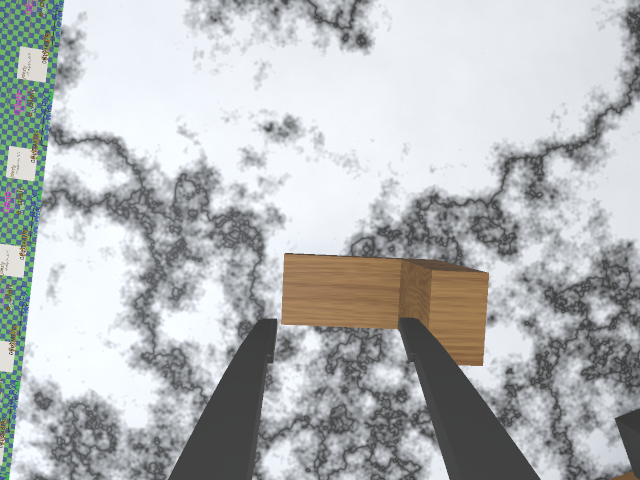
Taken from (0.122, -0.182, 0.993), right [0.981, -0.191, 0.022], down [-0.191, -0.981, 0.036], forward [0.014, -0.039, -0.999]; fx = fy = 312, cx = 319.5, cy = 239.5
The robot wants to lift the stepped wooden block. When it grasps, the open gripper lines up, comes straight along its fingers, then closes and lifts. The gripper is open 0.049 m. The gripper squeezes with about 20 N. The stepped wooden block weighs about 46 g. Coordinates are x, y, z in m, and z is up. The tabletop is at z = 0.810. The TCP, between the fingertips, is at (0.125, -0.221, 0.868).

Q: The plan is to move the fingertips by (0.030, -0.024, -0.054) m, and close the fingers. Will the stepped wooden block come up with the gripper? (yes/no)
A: no

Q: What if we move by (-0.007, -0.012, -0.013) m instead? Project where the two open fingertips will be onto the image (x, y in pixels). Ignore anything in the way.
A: (270, 342) and (379, 341)

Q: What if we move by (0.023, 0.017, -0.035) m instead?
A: (322, 260) and (416, 260)

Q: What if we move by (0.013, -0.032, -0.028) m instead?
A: (323, 362) and (420, 361)

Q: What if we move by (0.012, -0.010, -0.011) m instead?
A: (310, 330) and (421, 329)

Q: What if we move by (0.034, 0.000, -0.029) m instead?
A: (351, 291) and (448, 290)

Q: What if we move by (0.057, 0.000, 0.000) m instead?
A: (414, 294) and (533, 293)
